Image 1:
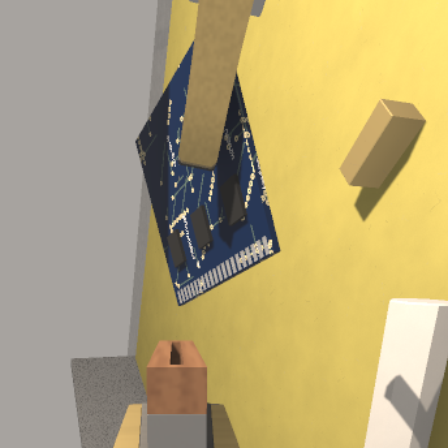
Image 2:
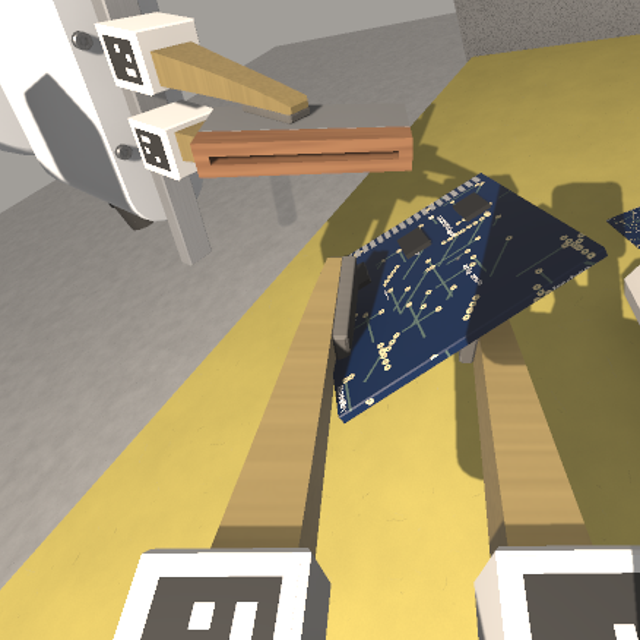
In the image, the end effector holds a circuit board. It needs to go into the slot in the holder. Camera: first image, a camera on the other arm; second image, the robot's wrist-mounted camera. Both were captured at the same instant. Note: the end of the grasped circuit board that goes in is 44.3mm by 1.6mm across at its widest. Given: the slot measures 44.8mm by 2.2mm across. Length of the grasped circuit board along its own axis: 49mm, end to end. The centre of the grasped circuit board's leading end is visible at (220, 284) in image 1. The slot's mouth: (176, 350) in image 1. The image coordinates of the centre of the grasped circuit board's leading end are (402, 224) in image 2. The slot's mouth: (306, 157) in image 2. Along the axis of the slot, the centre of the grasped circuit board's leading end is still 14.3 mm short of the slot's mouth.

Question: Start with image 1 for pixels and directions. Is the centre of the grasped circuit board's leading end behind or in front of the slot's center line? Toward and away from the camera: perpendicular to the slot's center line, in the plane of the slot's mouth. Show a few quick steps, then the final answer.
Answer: Image 1: leading end at (220, 284), slot at (176, 350)
Image 2: leading end at (402, 224), slot at (306, 157)
Let g be the gap along the axis, d the offset away from image 1's camera, and s the offset to the right in image 1
s ≈ 9.7 mm
In image 1 it looks 16.4 mm out along the axis: 1.0 g + 0.1 d - 0.01 s = 16.4
In image 2 it looks 24.3 mm across the axis (right is positive): 0.98 d + 0.22 s = 24.3
Solving: g = 14.2 mm, d = 22.6 mm
Answer: Behind

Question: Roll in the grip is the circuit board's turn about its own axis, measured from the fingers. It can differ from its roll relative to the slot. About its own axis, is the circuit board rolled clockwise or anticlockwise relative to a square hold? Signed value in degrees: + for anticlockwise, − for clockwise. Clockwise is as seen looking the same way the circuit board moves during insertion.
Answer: +30

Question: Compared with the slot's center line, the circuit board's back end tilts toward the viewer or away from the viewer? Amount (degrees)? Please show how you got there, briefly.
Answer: If it were straight, the circuit board would be seen about 93° from end-on
It's seen about 99° from end-on
Its back end leans 99 - 93 = 6° away from the viewer, so its leading end points toward the viewer
Answer: 6° away

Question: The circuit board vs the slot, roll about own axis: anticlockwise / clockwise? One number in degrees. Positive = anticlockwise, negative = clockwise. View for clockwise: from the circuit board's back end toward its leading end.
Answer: +28

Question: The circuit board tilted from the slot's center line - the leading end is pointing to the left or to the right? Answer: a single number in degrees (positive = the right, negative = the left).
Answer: +15
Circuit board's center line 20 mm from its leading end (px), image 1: (199, 204)
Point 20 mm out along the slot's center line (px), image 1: (176, 247)
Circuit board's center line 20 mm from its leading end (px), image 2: (423, 257)
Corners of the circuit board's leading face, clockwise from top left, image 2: (321, 271), (479, 173), (482, 178), (325, 277)
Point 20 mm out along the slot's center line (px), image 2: (298, 201)
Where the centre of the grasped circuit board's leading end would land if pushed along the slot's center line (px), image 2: (397, 193)
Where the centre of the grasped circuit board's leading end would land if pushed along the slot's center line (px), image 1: (218, 341)

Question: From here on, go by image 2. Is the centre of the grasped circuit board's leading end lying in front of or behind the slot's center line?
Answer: Behind
